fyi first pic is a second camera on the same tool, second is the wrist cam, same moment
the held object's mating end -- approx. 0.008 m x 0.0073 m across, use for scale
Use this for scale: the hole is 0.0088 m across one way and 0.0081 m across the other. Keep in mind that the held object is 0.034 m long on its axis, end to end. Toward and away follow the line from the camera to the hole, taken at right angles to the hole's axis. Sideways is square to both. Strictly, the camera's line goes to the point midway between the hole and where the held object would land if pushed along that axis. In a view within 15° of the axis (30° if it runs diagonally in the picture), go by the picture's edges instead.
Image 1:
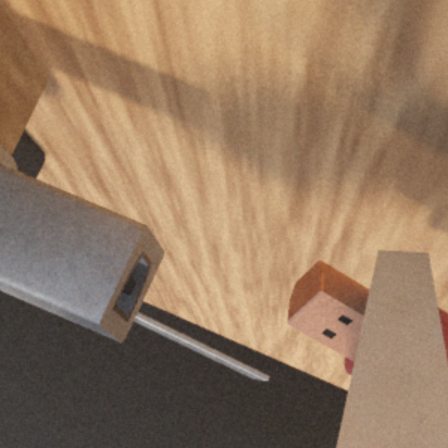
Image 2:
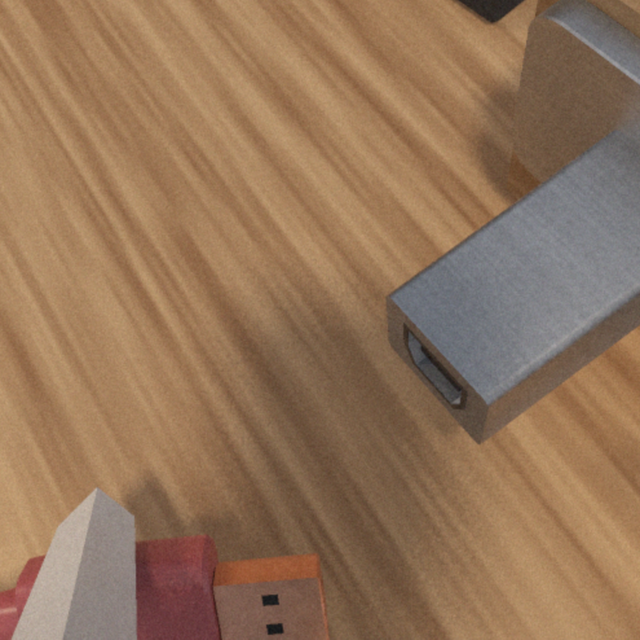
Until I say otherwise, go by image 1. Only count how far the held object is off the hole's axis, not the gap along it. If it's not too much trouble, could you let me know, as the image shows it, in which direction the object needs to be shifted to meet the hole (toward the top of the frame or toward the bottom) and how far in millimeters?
Toward the bottom of the frame, 9 mm
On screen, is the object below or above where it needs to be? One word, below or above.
above
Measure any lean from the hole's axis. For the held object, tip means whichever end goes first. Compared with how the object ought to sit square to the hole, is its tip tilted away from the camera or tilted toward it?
Toward it
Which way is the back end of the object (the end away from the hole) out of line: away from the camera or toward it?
Away from the camera
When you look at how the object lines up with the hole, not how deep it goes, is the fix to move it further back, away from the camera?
Yes
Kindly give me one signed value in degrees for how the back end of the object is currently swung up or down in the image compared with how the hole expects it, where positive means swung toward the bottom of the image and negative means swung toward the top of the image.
+6°
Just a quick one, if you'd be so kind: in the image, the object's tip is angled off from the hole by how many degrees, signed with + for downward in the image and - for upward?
-6°
